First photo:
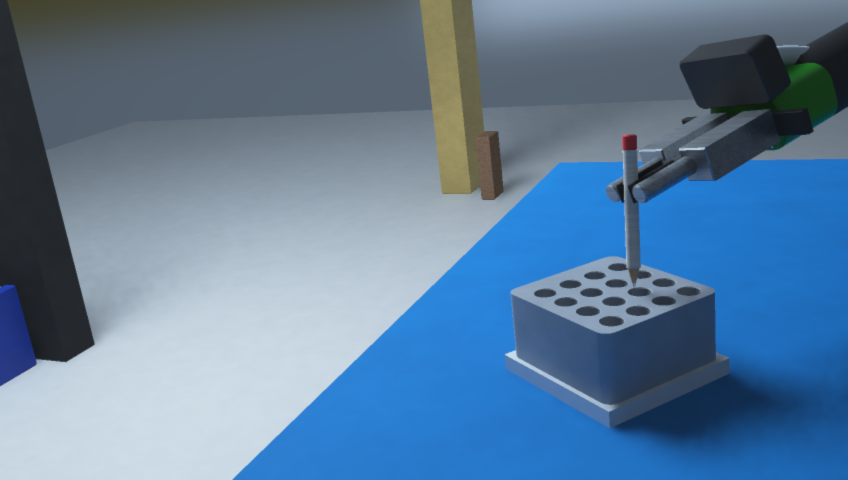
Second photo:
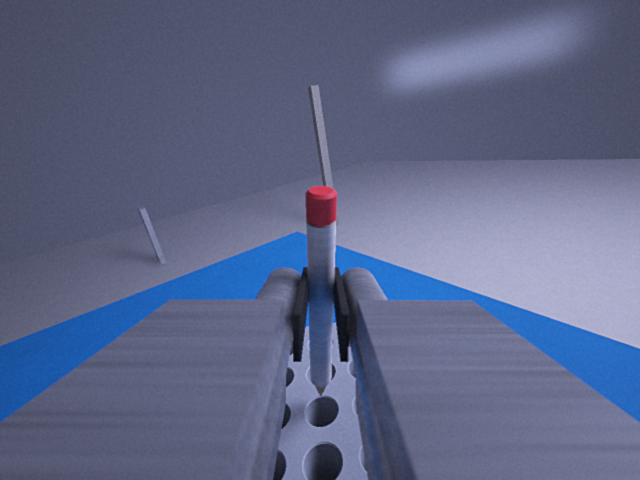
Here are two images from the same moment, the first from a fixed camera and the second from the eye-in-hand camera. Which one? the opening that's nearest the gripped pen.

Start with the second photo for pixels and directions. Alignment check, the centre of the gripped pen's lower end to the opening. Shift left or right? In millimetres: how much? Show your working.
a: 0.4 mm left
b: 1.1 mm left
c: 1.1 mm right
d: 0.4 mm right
Leading end at (320, 395), opening at (321, 410)
Gap along the axis ≈ 4.1 mm
Pushed straight in, it lands at (322, 401)
Its miss has a component of 2.5 px right
Scale that way ≈ 2.25 px/mm
Offset = 2.5 / 2.25 = 1.1 mm
=> b
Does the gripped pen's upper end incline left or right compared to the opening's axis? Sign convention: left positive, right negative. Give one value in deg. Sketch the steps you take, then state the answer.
Leading end at (320, 395)
50 mm back along its center line: (320, 313)
If it were straight, that would be at (300, 301)
The difference has a component of 16.7 px right
At about 2.66 px/mm, that's 16.7 / 2.66 = 6.3 mm
Its upper end leans asin(6.3 / 50) = 7° that way, so its leading end points left
=> -7
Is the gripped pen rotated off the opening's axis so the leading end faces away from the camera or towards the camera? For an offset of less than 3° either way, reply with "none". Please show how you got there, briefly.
If it were straight, the gripped pen would be seen about 42° from end-on
It's seen about 32° from end-on
Its upper end leans 42 - 32 = 10° towards the camera, so its leading end points away from the camera
=> Away
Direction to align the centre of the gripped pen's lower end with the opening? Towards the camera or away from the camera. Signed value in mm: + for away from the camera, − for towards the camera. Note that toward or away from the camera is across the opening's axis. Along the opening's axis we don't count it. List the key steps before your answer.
The second photo: leading end at (320, 395), opening at (321, 410)
The first photo: leading end at (634, 287), opening at (639, 291)
Let g be the gap along the axis, d the offset away from the second photo's camera, and s the offset to the right in the second photo
s ≈ 1.1 mm
In the second photo it looks 5.8 mm out along the axis: 0.63 g + 0.77 d = 5.8
In the first photo it looks 2.8 mm out along the axis: 0.92 g - 0.3 d + 0.23 s = 2.8
Solving: g = 4.1 mm, d = 4.2 mm
=> -4.2
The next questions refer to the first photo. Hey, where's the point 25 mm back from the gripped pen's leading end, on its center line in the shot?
(633, 248)
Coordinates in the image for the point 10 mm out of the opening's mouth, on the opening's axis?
(639, 277)
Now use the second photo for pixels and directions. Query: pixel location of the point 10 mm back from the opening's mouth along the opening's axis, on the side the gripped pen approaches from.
(317, 393)
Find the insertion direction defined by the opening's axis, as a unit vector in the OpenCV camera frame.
[0.16, 0.92, 0.36]
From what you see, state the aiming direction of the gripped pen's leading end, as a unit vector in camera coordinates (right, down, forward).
[0.00, 0.86, 0.51]
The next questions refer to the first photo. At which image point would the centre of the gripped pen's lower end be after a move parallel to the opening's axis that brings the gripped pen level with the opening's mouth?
(634, 293)
